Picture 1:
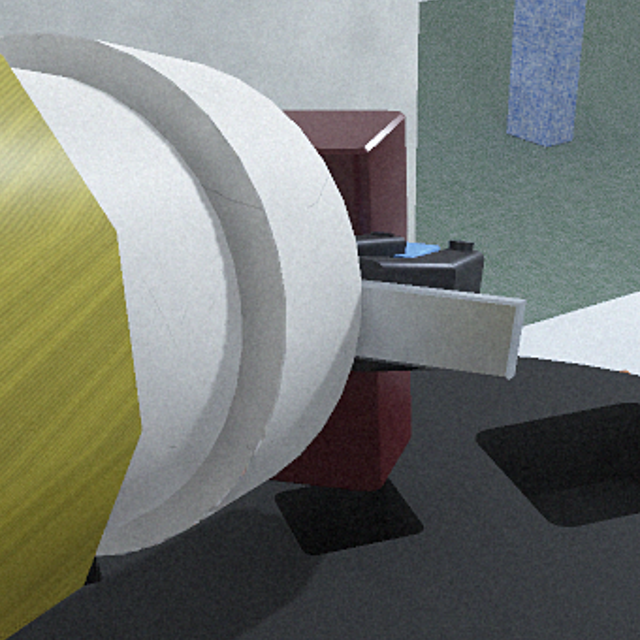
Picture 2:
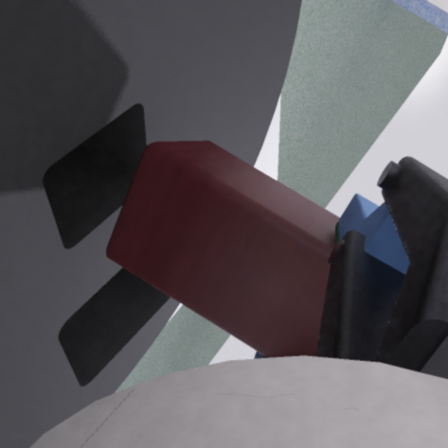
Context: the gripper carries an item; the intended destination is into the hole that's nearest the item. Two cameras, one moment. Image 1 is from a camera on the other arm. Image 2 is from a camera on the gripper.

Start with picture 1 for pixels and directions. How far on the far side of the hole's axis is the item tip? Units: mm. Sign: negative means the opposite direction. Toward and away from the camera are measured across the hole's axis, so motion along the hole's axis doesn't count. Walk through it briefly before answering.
Picture 1: tip at [338, 457], hole at [347, 512]
Picture 2: tip at [159, 194], hole at [103, 178]
Let g be the gap along the axis, d the offset away from picture 1's camera, and s the offset to the right in picture 1
s ≈ -1.8 mm
In picture 1 it looks 13.4 mm out along the axis: 0.85 g + 0.53 d = 13.4
In picture 2 it looks -4.3 mm across the axis (down is positive): -0.69 d + 0.72 s = -4.3
Solving: g = 13.1 mm, d = 4.4 mm
Final answer: +4.4

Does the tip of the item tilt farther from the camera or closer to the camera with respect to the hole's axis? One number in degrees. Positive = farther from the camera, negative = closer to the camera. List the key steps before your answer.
Tip at [338, 457]
50 mm back along its center line: [325, 253]
If it were straight, that would be at [332, 254]
The difference has a component of 1.3 px farther from the camera
At about 1.65 px/mm, that's 1.3 / 1.65 = 0.8 mm
Its rear end leans asin(0.8 / 50) = 1° that way, so its tip points closer to the camera
Final answer: -1

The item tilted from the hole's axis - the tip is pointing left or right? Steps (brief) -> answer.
Tip at [338, 457]
50 mm back along its center line: [325, 253]
If it were straight, that would be at [332, 254]
The difference has a component of 7.0 px left
At about 4.59 px/mm, that's 7.0 / 4.59 = 1.5 mm
Its rear end leans asin(1.5 / 50) = 2° that way, so its tip points right
Final answer: Right
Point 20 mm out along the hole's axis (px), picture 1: [345, 440]
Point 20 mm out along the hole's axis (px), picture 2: [169, 222]
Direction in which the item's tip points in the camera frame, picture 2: [-0.85, -0.51, 0.10]
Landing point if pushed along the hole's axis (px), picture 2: [116, 166]
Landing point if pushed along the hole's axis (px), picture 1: [339, 503]
